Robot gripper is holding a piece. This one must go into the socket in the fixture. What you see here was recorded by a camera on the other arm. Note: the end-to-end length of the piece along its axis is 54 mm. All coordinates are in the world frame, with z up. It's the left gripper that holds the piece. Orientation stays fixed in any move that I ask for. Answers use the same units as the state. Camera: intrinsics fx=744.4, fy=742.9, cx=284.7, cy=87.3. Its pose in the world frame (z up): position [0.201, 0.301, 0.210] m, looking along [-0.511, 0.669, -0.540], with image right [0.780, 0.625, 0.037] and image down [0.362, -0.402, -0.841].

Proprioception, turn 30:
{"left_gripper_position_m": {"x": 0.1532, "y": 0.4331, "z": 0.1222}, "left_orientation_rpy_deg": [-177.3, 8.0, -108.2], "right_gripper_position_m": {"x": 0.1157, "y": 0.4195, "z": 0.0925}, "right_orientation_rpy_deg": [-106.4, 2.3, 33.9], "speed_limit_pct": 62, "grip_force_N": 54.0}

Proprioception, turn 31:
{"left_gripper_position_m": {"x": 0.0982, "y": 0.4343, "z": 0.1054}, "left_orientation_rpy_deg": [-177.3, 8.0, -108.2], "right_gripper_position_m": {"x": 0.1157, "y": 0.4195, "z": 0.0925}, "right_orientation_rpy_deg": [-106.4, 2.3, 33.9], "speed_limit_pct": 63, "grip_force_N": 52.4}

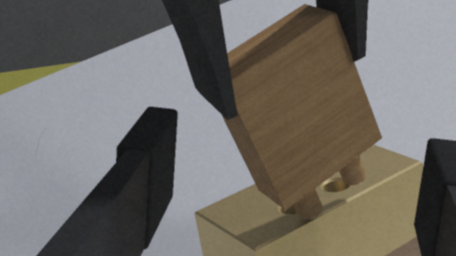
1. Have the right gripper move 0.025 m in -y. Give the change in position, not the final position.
{"x": 0.0000, "y": -0.0250, "z": 0.0000}
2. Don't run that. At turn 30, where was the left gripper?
{"x": 0.1532, "y": 0.4331, "z": 0.1222}
